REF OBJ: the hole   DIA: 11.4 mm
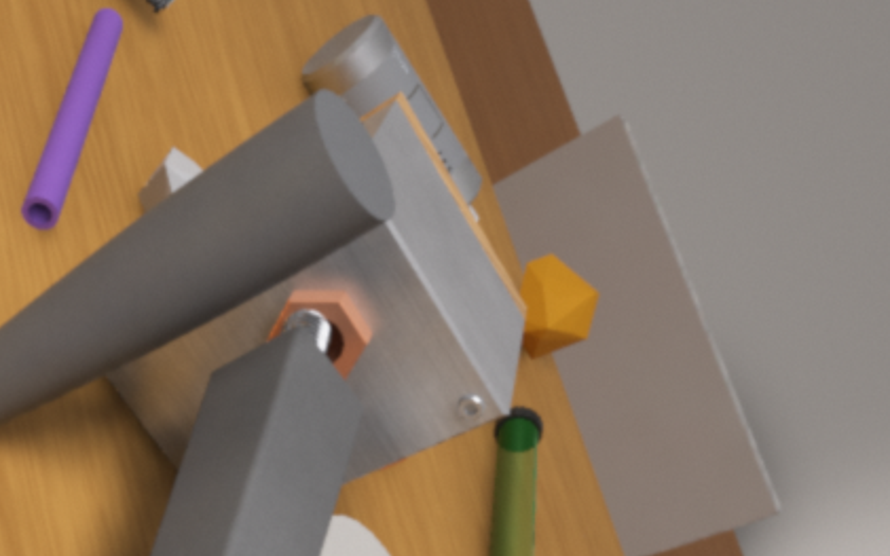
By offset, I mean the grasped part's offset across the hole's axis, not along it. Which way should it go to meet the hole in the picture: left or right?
Right
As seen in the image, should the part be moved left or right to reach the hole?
Right
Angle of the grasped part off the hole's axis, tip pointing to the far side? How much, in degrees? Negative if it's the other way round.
-3
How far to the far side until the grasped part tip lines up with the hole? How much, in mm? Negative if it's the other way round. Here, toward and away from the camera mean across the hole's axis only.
+1.9
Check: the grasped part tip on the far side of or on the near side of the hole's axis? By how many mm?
Near side, 1.9 mm
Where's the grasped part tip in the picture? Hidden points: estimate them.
(307, 329)
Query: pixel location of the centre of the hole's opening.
(316, 342)
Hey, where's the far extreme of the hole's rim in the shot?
(305, 364)
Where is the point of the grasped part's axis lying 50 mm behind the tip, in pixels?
(258, 481)
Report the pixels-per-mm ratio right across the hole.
4.9
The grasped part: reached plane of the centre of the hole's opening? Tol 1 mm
Yes
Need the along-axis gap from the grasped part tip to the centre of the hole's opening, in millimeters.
0.6 mm
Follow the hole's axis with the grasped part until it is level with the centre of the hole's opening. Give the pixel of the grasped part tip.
(307, 328)
